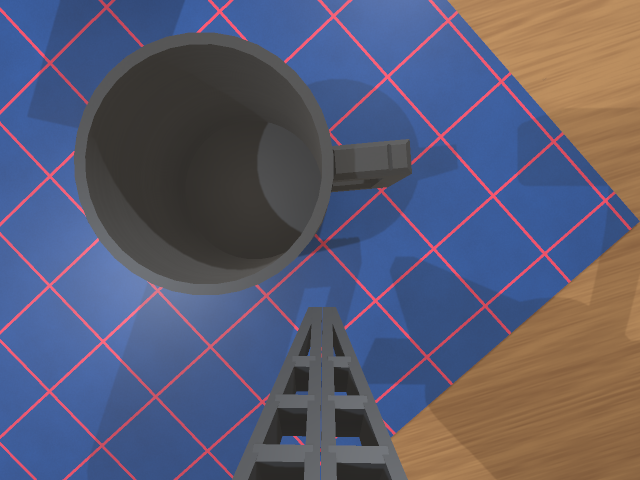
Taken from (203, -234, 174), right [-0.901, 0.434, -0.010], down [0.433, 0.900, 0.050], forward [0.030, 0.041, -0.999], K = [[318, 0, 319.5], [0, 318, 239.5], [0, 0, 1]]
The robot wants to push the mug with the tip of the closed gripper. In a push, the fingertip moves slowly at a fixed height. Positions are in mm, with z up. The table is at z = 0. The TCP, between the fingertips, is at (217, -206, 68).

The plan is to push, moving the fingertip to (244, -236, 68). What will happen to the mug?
It slides, and turns clockwise by about 20° (seen from above).

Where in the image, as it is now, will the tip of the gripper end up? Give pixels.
(209, 271)

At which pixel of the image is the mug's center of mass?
(253, 183)

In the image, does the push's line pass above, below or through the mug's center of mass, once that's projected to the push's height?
Below it

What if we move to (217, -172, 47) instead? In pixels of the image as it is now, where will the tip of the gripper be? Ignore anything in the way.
(359, 375)

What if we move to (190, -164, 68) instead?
(447, 392)
